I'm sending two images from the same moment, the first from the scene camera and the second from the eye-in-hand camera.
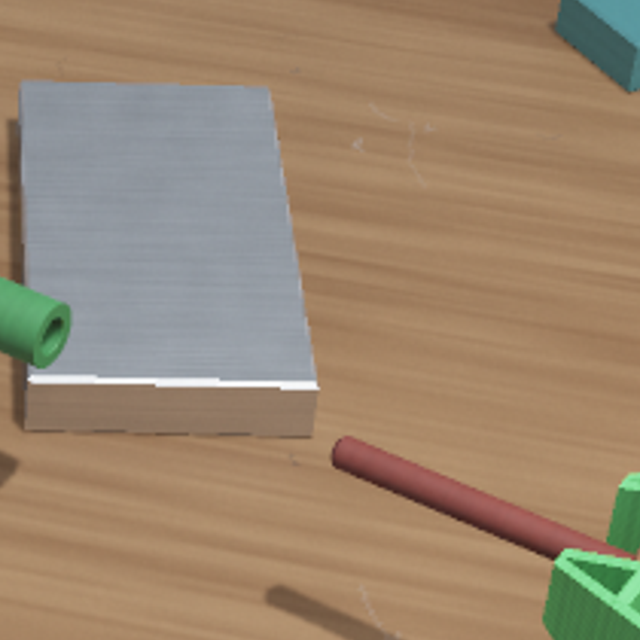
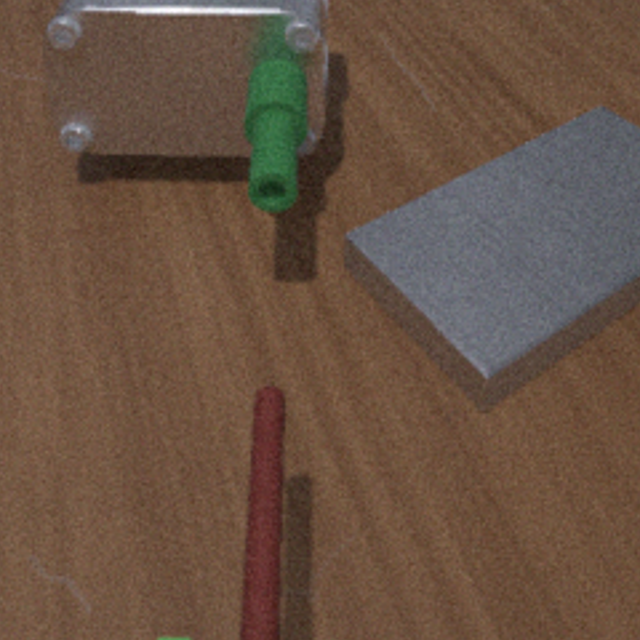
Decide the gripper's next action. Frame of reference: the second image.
Move the held dowel 1.1 mm to the left. Then slide it straight in.
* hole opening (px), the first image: x=52, y=336
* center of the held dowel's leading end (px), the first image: x=336, y=449
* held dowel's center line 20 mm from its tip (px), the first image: x=486, y=512
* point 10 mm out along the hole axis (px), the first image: x=119, y=364
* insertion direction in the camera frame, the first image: [-0.81, -0.37, 0.45]
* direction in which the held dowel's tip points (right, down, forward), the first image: [-0.81, -0.37, 0.45]
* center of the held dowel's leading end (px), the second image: x=270, y=392
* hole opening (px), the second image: x=272, y=193
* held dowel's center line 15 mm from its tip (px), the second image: x=265, y=502
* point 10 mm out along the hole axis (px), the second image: x=270, y=233
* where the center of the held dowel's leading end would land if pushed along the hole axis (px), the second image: x=278, y=193
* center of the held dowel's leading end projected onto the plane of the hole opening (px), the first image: x=57, y=332
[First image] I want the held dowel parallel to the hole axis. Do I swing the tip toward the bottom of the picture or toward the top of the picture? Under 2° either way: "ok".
ok
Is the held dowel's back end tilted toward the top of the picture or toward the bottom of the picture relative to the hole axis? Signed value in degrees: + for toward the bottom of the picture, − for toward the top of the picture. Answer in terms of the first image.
0.0
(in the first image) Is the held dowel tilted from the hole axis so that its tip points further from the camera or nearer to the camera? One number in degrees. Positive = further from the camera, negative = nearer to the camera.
0.0
